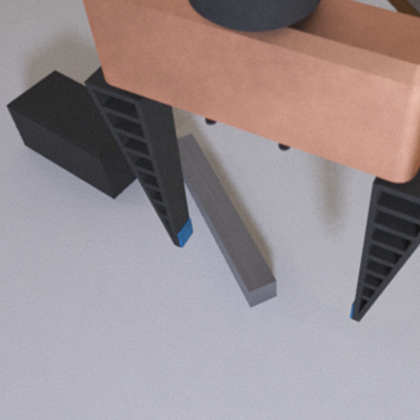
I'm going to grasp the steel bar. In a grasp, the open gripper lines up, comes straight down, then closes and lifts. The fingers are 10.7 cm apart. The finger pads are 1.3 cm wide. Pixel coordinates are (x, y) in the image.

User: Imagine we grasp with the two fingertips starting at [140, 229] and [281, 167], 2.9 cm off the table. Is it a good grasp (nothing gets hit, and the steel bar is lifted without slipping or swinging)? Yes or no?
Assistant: No
